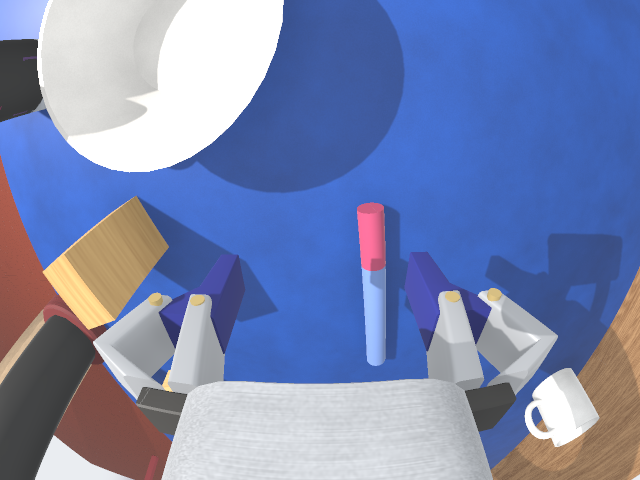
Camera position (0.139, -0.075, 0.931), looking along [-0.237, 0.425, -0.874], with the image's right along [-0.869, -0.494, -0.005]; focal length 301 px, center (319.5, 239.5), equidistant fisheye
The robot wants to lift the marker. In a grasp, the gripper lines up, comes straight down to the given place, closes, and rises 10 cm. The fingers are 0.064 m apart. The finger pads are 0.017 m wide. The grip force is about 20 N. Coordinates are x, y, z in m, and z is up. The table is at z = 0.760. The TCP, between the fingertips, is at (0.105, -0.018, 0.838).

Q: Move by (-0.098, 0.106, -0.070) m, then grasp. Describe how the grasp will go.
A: It's held firmly, and lifts cleanly.

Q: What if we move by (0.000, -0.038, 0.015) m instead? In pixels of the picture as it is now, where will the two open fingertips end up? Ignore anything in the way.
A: (278, 211) and (488, 210)

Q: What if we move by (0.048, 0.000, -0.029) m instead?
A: (167, 193) and (301, 186)
